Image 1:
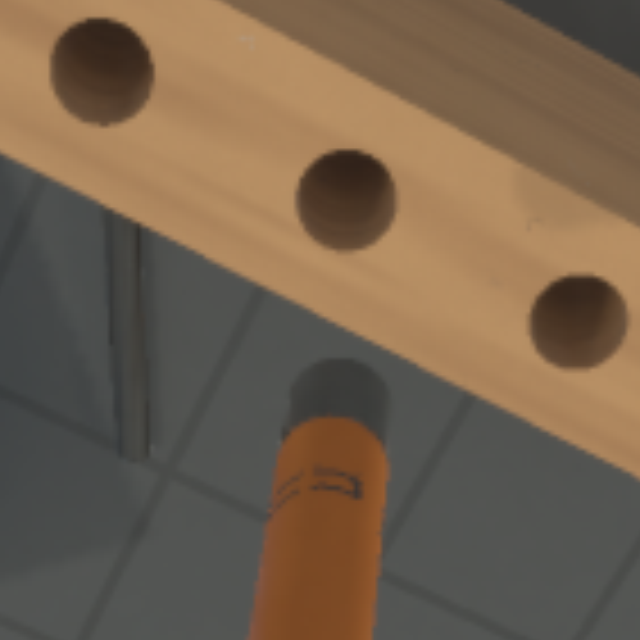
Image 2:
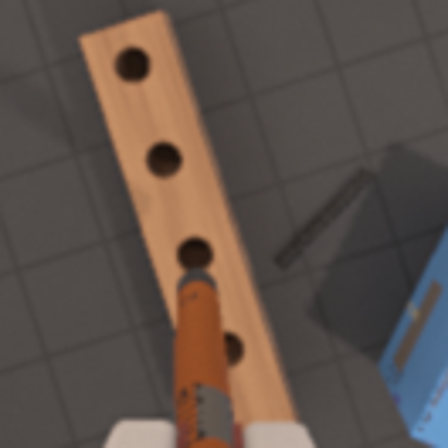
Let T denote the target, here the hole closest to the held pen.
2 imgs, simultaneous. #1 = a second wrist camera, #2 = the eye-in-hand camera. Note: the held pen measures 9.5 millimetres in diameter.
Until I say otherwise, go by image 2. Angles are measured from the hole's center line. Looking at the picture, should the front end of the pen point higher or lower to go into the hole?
lower

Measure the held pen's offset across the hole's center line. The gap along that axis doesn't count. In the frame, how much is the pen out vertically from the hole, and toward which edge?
1.1 mm, toward the top edge

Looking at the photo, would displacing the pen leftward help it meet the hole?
Yes

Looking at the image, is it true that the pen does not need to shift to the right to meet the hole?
Yes

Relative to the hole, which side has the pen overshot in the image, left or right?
Right

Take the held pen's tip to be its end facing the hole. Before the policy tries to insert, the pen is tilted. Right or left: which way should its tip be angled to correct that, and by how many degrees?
Right, 2 degrees

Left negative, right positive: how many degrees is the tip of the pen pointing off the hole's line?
-2°

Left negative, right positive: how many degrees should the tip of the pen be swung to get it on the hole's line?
2°
